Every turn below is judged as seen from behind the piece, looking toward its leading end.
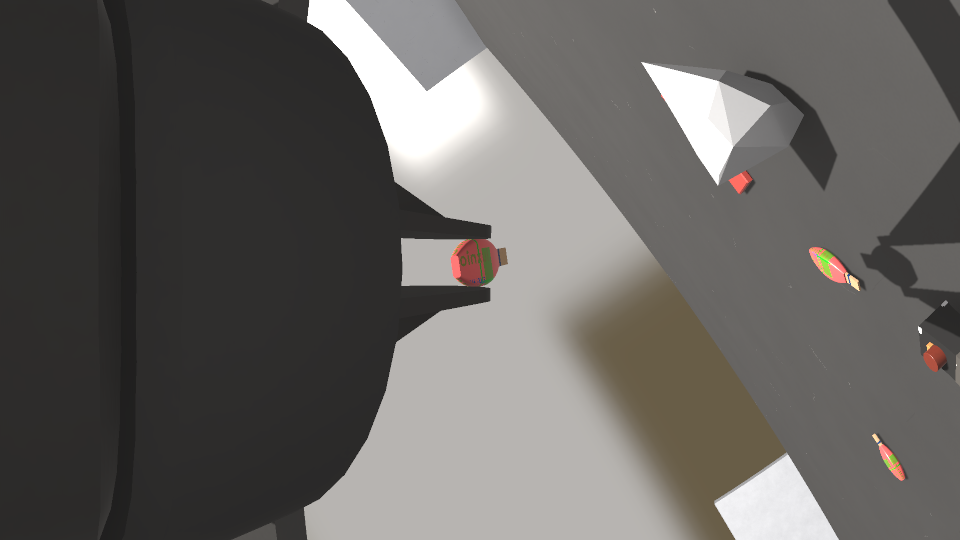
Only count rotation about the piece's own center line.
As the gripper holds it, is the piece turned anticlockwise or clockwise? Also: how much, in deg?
7 degrees anticlockwise

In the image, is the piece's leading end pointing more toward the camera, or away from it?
away
